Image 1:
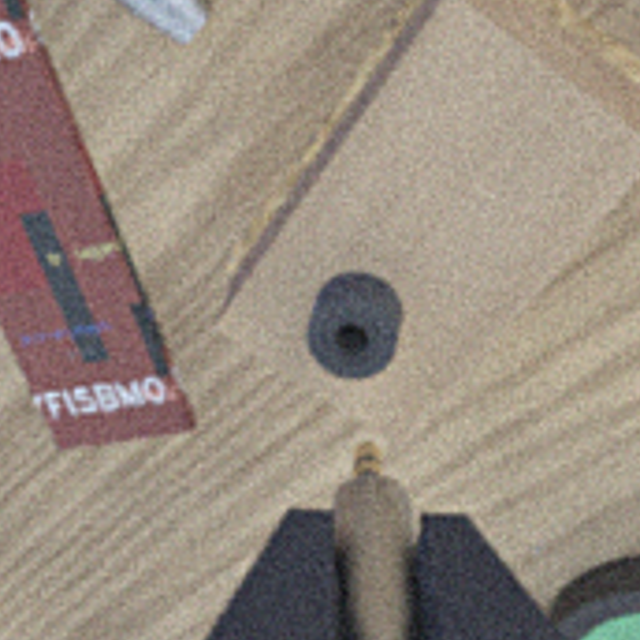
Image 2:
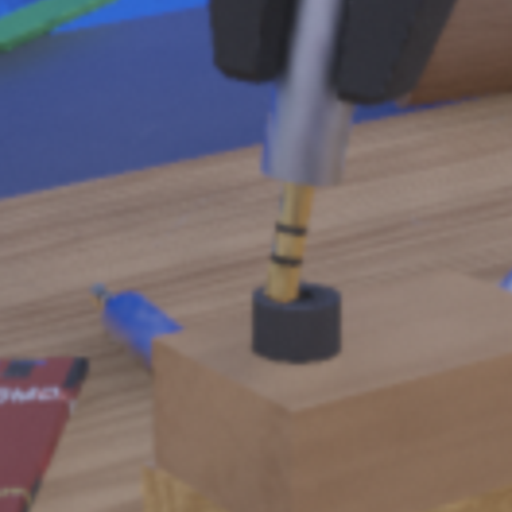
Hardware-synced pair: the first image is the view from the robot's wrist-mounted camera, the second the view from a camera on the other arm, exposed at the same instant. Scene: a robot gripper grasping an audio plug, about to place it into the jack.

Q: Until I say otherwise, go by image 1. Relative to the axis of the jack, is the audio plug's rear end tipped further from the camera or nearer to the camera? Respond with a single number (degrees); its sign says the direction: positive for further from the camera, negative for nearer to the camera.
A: -7.1
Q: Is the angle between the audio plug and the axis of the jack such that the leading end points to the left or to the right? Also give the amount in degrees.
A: 6.5 degrees left
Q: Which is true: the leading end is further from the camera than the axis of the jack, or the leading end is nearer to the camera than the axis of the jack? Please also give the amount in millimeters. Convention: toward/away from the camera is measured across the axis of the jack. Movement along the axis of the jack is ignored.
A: 12.2 mm further
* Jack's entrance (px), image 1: (351, 339)
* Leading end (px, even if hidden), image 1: (367, 453)
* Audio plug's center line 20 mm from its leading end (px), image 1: (372, 536)
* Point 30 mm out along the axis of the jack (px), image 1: (317, 479)
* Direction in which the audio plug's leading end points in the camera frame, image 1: [0.01, -0.51, 0.86]
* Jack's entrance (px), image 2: (296, 295)
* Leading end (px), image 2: (279, 298)
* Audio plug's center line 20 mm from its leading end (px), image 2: (309, 122)
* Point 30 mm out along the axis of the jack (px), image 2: (297, 46)
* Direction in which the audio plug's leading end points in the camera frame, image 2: [-0.13, 0.96, 0.23]
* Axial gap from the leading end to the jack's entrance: 4.0 mm
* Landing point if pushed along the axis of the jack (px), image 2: (279, 331)
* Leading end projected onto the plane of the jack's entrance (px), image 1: (370, 435)
